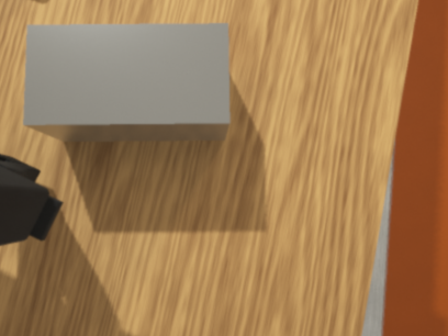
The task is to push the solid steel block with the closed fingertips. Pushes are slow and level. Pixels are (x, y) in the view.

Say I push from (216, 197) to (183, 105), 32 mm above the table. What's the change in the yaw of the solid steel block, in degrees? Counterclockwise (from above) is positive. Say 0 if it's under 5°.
24
